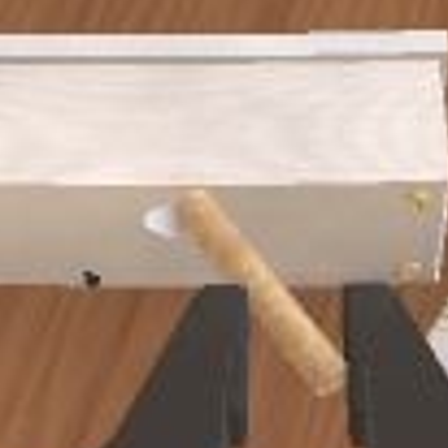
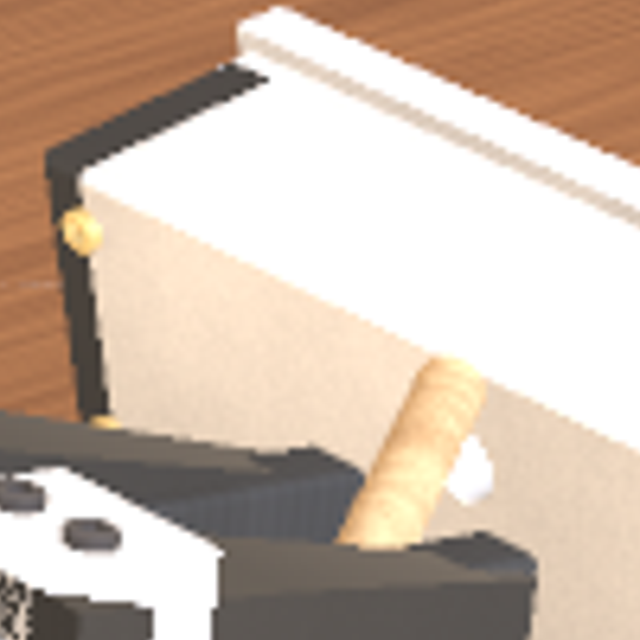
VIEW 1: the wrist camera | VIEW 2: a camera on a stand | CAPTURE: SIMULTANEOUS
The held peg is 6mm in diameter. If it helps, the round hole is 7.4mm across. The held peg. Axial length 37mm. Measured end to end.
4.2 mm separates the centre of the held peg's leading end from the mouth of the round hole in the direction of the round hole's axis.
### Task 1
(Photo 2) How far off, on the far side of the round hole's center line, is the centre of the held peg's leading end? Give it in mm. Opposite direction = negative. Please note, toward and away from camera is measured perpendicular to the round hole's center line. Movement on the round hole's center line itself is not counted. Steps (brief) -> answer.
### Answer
Photo 2: tip at x=451, y=387, round hole at x=460, y=463
Photo 1: tip at x=191, y=203, round hole at x=167, y=221
Let g be the gap along the axis, d the offset away from photo 2's camera, and s the offset downward in photo 2
s ≈ -5.8 mm
In photo 2 it looks -2.3 mm out along the axis: 0.83 g + 0.55 d = -2.3
In photo 1 it looks 3.4 mm across the axis (right is positive): -0.72 d + 0.7 s = 3.4
Solving: g = 4.1 mm, d = -10.4 mm
So: -10.4
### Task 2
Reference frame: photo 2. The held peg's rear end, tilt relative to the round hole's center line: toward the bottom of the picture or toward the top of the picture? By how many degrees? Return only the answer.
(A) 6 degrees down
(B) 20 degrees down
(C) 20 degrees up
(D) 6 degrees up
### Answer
B
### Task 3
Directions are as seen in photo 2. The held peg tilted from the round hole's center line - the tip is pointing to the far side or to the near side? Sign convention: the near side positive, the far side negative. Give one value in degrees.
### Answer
-27
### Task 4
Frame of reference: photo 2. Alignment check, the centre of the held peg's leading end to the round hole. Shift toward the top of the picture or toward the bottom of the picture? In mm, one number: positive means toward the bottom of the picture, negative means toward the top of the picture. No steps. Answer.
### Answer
+5.8
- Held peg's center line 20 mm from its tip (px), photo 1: x=263, y=295
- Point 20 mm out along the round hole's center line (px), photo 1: x=161, y=327
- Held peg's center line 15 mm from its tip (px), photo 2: x=405, y=482
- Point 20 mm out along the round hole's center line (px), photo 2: x=282, y=558
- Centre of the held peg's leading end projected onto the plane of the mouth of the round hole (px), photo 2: x=488, y=367
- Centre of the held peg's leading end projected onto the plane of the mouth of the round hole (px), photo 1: x=192, y=181
